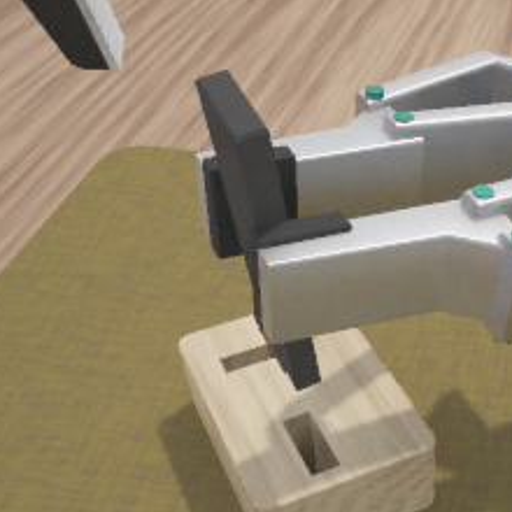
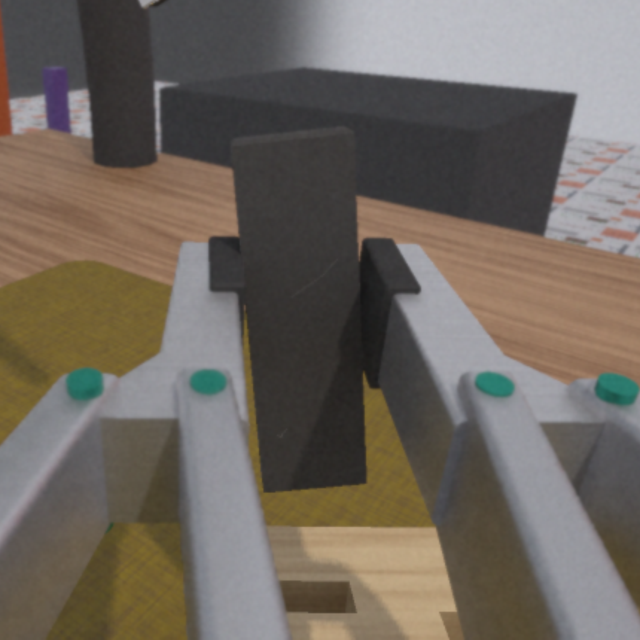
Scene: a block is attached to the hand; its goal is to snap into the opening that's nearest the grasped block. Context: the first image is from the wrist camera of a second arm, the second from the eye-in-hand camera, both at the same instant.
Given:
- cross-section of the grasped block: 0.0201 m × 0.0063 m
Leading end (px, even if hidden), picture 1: (293, 359)
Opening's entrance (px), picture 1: (310, 442)
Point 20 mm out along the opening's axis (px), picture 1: (302, 388)
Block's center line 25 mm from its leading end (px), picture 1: (275, 284)
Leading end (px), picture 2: (312, 481)
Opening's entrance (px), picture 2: (302, 596)
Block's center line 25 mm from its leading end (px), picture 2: (305, 367)
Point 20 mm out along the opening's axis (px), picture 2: (309, 525)
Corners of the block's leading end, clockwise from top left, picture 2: (264, 478), (357, 469), (363, 484), (266, 493)
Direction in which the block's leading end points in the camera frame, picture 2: [0.11, 0.94, 0.31]
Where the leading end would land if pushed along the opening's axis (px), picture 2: (301, 591)
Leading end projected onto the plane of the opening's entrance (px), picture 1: (305, 443)

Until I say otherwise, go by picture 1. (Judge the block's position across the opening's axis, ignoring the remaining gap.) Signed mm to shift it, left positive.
-1.3 mm

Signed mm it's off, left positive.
1.3 mm

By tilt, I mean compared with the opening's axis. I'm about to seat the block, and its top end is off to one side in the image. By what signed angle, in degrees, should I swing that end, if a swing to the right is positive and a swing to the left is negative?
4°

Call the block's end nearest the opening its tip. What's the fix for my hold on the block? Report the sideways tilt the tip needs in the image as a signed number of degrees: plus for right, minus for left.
-4°

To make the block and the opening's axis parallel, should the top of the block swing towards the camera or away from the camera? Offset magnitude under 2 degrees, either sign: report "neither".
Away

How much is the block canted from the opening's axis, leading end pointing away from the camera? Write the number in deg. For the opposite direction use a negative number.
8

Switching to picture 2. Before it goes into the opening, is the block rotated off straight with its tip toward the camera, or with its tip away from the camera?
It's rotated with its tip toward the camera.
